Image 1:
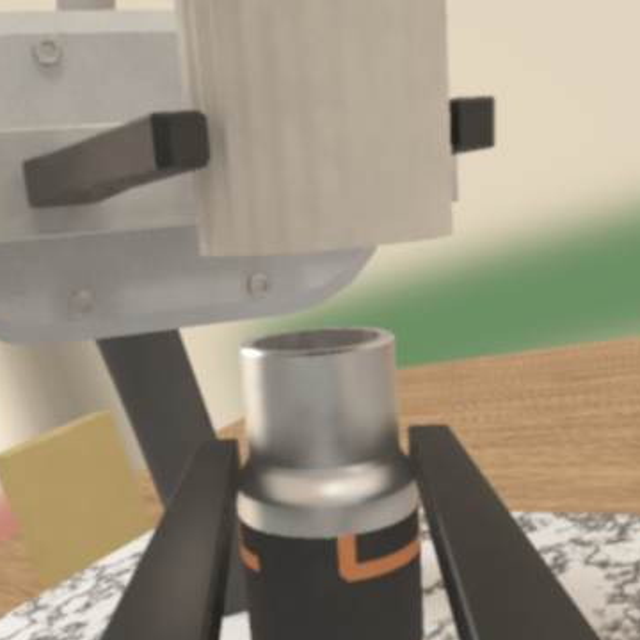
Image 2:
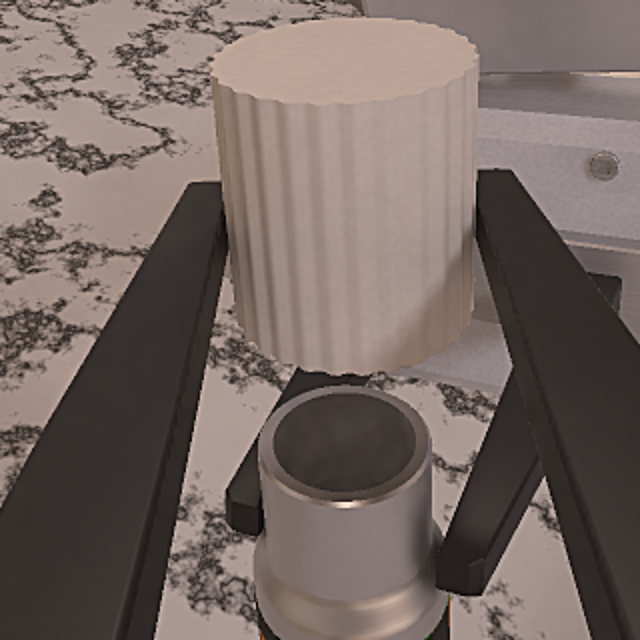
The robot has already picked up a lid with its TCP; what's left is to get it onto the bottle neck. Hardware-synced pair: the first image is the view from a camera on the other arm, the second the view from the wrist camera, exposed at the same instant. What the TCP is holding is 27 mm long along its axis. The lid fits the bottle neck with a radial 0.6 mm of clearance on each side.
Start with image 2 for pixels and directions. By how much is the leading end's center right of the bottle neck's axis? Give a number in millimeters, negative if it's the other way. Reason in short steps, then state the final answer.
Leading end at [353, 301], bottle neck at [344, 438]
Gap along the axis ≈ 10.7 mm
Pushed straight on, it lands at [357, 383]
Its miss has a component of 15.8 px right
Scale that way ≈ 9.53 px/mm
Offset = 15.8 / 9.53 = 1.7 mm
Answer: +1.7

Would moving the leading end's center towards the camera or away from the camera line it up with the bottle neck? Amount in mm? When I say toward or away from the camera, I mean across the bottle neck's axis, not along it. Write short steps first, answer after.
Image 2: leading end at [353, 301], bottle neck at [344, 438]
Image 1: leading end at [325, 243], bottle neck at [315, 338]
Let g be the gap along the axis, d the offset away from image 2's camera, and s the offset to the right in image 2
s ≈ 1.7 mm
In image 2 it looks 13.7 mm out along the axis: 0.75 g + 0.66 d - 0.01 s = 13.7
In image 1 it looks 9.2 mm out along the axis: 0.99 g - 0.15 d - 0.06 s = 9.2
Solving: g = 10.7 mm, d = 8.6 mm
Answer: towards, 8.6 mm

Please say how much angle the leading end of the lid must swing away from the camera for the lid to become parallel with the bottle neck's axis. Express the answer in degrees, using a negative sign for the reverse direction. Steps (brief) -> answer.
Leading end at [353, 301]
20 mm back along its center line: [345, 124]
If it were straight, that would be at [345, 124]
The difference has a component of 0.0 px towards the camera
At about 4.06 px/mm, that's 0.0 / 4.06 = 0.0 mm
Its back end leans asin(0.0 / 20) = 0° that way
Answer: 0

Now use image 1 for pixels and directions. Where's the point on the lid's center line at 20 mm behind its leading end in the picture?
[310, 23]

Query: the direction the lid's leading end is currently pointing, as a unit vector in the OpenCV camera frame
[0.08, 0.96, 0.26]

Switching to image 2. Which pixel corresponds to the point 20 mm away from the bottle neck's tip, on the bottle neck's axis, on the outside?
[334, 269]

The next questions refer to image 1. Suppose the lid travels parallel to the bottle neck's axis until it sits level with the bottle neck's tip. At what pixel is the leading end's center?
[332, 350]

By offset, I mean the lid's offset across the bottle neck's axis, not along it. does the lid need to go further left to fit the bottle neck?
yes

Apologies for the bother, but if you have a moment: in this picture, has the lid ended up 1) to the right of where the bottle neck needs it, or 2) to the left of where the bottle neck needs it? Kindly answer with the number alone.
1
